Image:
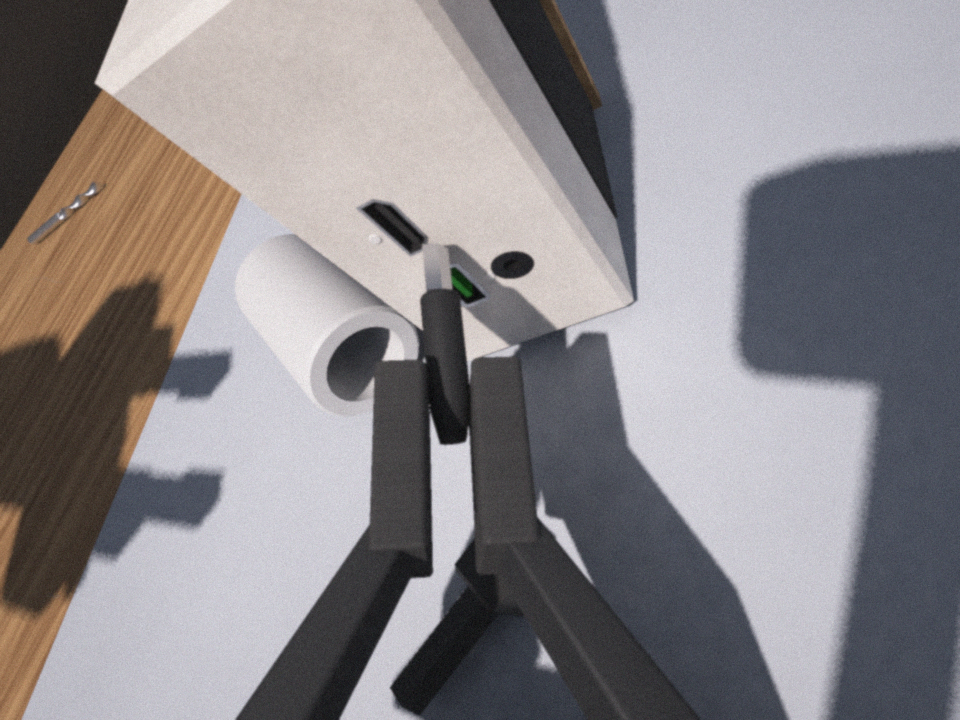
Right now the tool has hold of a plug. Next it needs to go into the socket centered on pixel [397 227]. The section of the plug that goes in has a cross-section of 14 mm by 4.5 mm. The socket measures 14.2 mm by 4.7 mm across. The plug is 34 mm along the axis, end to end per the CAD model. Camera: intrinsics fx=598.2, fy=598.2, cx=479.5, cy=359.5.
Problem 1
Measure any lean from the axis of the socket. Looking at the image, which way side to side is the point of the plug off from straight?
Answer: Left

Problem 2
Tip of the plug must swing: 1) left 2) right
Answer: 2

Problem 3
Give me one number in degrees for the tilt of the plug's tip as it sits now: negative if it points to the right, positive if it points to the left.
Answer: +4°

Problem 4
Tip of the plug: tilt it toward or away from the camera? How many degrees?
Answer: Away, 13°

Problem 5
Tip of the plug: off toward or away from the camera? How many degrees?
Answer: Toward, 13°

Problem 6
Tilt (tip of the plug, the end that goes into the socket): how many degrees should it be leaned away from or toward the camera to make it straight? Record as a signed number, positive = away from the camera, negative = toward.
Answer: 13°

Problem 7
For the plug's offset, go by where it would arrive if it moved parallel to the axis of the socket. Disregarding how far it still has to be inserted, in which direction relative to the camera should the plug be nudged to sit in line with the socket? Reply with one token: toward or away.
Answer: toward

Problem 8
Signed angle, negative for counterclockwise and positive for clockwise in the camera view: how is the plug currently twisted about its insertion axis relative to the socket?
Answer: 33°

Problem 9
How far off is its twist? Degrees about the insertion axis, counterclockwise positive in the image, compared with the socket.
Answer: -33

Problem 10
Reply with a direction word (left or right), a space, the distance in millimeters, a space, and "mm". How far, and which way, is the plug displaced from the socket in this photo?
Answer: right 6.7 mm

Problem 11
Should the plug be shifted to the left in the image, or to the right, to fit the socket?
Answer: It should be shifted to the left.

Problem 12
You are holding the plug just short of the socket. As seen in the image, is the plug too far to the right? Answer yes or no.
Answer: Yes
